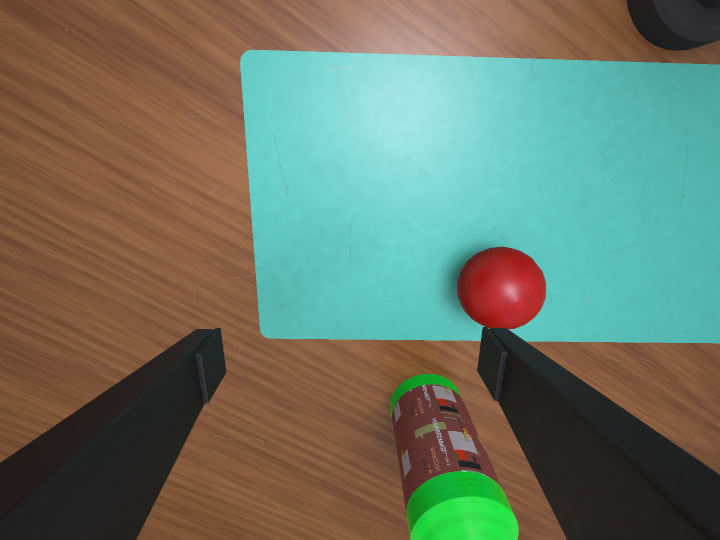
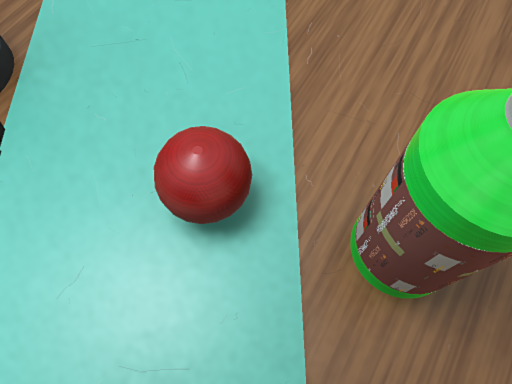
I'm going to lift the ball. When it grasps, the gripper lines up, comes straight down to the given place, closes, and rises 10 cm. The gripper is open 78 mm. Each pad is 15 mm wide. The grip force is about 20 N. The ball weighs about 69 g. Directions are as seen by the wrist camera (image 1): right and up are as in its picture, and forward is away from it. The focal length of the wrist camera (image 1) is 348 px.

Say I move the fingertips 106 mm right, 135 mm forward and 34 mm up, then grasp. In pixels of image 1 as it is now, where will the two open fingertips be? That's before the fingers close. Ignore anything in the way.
[453, 255] and [564, 255]

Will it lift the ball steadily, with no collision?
No

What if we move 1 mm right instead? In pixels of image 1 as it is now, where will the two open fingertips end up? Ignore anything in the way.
[226, 350] and [481, 348]

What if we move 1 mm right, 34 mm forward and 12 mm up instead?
[260, 300] and [453, 299]

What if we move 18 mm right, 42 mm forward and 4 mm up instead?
[306, 318] and [489, 318]

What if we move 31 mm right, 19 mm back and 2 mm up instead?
[317, 360] and [625, 358]

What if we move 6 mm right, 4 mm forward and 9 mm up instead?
[248, 318] and [494, 317]

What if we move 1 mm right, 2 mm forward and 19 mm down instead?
[230, 409] and [480, 407]
